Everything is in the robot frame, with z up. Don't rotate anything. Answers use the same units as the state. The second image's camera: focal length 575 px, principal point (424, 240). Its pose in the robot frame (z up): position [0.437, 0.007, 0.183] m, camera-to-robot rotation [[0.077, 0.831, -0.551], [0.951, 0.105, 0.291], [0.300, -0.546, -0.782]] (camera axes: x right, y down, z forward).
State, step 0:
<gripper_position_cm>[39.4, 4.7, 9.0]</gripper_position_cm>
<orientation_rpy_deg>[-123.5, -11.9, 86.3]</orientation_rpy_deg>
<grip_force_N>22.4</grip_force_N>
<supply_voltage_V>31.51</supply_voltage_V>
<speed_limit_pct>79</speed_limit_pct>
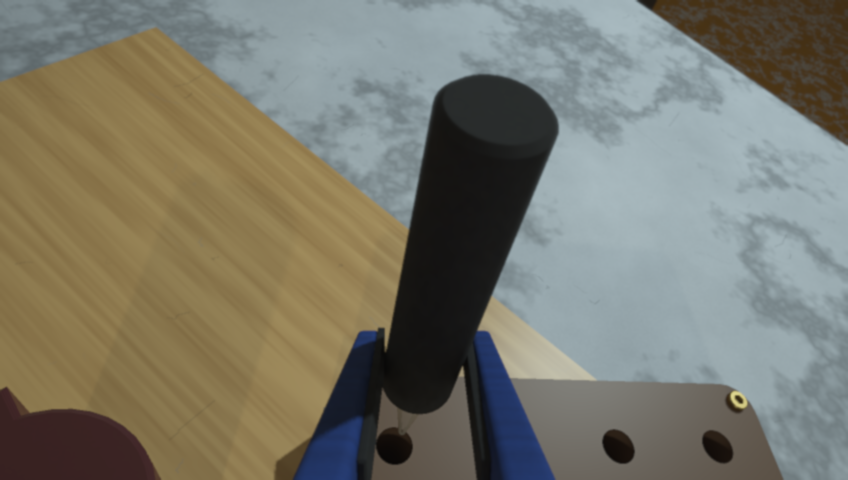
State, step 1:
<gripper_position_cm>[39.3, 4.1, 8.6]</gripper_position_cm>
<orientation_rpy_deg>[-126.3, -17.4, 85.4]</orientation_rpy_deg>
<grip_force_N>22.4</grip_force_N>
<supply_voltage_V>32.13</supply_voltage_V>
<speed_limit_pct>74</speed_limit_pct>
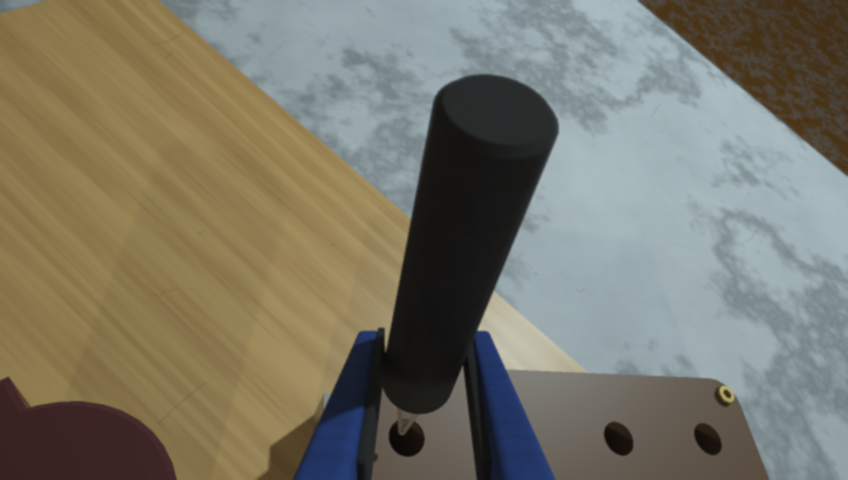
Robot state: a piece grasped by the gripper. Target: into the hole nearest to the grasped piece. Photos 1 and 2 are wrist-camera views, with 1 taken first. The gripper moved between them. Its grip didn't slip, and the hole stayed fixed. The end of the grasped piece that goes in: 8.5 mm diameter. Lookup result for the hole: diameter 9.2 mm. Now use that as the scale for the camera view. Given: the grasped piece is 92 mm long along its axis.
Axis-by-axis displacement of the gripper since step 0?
[-0.1, -0.6, -0.4]

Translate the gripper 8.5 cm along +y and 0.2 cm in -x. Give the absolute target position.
[39.1, 12.6, 8.6]
